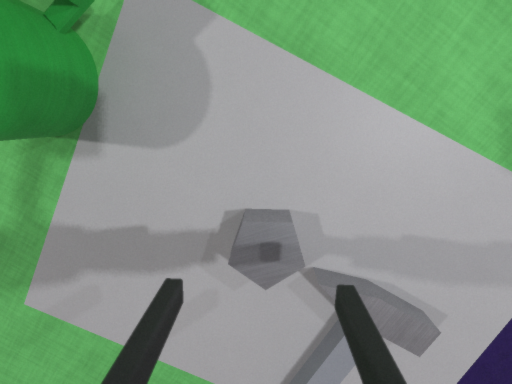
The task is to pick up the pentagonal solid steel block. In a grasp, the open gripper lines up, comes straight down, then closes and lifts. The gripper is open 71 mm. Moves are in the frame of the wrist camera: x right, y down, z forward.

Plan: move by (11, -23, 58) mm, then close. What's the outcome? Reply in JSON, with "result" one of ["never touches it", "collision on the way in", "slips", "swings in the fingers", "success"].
{"result": "success"}

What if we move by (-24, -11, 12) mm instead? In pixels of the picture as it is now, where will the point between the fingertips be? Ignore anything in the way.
(211, 263)

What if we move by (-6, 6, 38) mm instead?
(248, 280)
